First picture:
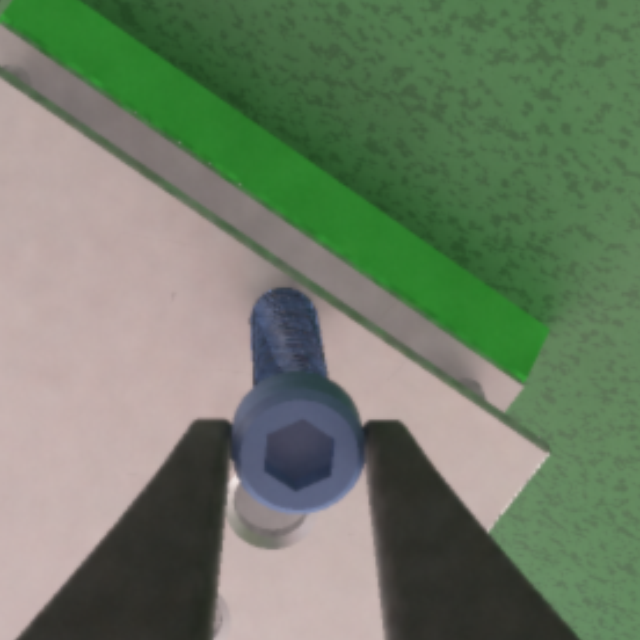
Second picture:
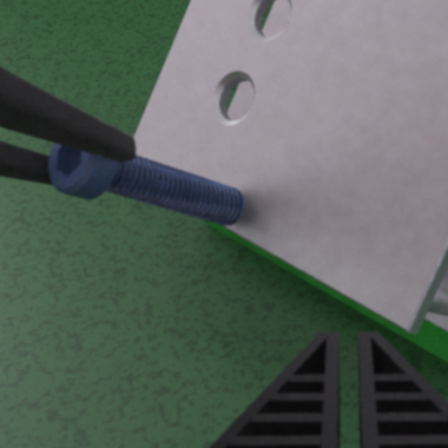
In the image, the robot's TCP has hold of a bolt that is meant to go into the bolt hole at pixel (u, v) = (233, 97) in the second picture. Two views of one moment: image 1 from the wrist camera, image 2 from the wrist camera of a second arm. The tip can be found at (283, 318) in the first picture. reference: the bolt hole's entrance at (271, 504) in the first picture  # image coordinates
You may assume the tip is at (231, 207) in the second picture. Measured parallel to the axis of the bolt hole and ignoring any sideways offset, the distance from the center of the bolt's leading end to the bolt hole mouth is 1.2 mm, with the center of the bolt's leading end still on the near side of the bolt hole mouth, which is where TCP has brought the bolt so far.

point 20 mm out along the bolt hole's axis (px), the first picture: (269, 576)
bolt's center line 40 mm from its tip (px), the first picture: (299, 452)
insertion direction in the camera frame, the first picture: [0.01, -0.23, 0.97]
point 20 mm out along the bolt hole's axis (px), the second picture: (166, 69)
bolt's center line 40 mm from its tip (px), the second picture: (72, 158)
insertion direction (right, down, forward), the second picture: [0.57, 0.15, 0.81]
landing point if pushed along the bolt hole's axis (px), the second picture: (235, 208)
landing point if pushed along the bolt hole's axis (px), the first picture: (283, 315)
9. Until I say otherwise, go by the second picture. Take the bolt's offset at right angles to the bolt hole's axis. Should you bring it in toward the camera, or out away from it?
Out away from it
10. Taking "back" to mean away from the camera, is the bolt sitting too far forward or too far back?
too far forward
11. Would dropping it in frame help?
No
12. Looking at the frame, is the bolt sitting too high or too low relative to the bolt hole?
Too low
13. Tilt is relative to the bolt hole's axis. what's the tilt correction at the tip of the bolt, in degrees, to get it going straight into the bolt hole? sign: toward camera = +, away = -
-3°
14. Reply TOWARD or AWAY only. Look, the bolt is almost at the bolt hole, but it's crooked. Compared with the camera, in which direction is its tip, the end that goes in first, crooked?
TOWARD
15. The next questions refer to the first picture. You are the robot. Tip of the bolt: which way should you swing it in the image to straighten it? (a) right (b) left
a
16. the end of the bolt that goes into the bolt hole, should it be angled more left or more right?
right
